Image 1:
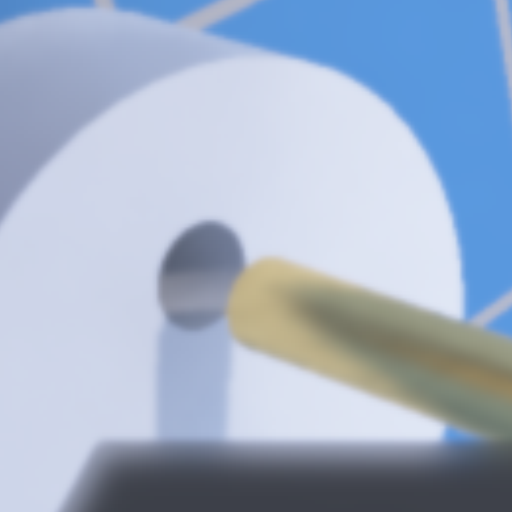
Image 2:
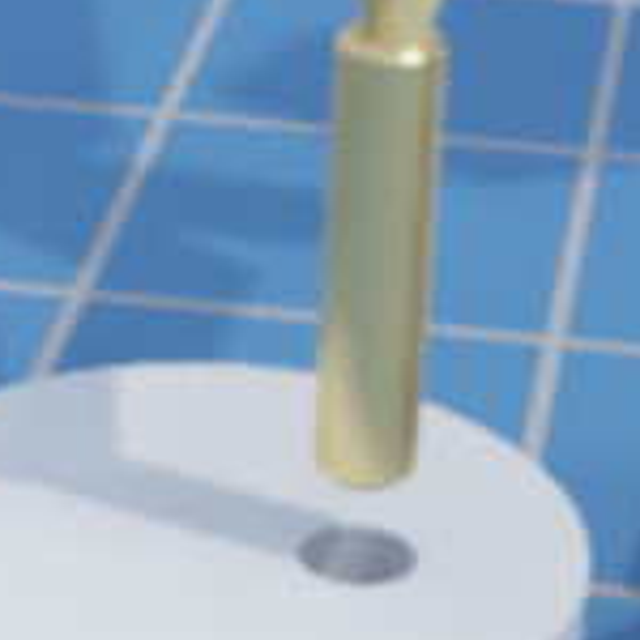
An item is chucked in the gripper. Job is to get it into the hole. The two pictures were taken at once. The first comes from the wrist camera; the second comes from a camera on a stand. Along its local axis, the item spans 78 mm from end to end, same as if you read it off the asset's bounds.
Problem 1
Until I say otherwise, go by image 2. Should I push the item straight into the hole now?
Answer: Yes. It's lined up and straight, so push it straight in.
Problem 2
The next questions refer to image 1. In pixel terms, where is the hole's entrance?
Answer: [202, 276]
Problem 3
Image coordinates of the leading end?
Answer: [258, 300]
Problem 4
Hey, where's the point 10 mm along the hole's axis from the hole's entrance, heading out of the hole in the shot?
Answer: [288, 307]
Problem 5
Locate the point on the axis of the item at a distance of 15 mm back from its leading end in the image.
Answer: [395, 351]
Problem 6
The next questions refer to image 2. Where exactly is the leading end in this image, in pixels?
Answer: [364, 470]
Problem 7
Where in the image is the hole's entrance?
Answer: [357, 555]
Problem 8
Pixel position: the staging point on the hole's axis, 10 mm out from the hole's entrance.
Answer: [364, 439]
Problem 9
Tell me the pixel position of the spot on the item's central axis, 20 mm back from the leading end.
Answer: [379, 227]
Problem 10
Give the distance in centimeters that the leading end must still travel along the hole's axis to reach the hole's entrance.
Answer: 0.71 cm
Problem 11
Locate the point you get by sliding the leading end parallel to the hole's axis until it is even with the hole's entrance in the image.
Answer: [359, 552]
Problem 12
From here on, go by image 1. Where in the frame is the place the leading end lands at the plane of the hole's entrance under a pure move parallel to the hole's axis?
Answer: [197, 278]
